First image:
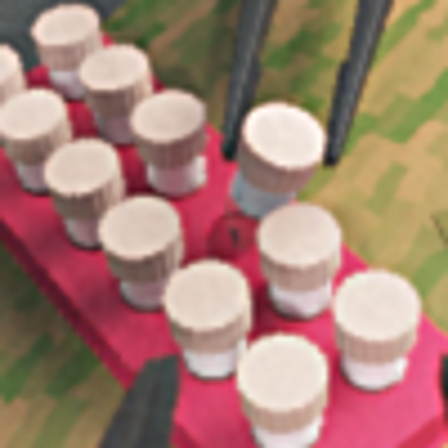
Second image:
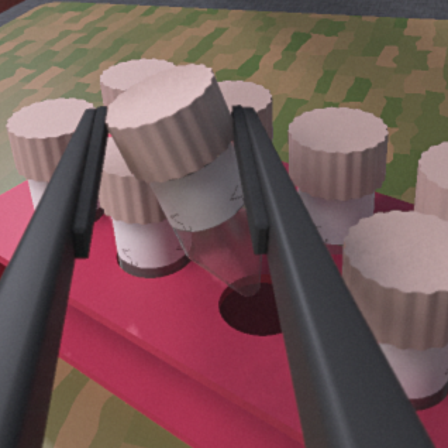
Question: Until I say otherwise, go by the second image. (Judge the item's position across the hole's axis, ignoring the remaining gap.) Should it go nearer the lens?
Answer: Yes
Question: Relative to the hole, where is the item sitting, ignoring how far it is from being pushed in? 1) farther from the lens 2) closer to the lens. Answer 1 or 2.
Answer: 1
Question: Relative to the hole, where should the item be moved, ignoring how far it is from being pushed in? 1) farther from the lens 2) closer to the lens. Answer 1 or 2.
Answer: 2
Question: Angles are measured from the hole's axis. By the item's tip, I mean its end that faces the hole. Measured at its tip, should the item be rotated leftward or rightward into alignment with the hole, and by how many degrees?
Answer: Leftward, 18°
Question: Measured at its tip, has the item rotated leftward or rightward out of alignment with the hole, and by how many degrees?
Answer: Rightward, 18°
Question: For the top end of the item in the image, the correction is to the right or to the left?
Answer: right
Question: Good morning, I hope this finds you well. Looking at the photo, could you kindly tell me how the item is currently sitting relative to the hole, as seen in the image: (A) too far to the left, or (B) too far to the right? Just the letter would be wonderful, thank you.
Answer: A
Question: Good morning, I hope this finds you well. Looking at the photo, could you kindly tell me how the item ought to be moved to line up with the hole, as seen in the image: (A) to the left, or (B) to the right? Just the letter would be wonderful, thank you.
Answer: B
